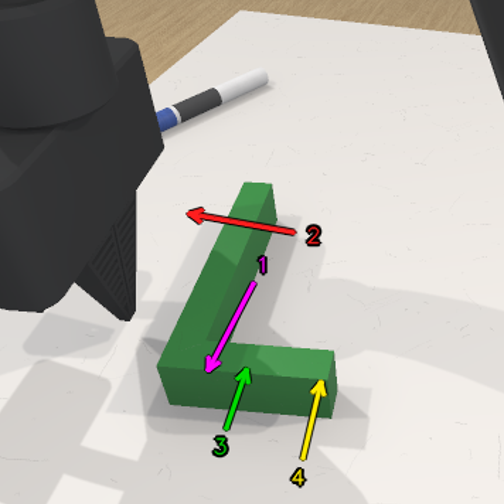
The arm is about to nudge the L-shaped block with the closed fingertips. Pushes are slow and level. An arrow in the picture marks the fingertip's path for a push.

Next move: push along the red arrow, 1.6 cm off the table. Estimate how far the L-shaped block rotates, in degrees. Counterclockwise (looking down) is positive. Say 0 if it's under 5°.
27

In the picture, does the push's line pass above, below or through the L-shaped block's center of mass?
Above it

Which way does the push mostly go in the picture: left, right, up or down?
left

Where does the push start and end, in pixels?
From (293, 232) to (189, 213)
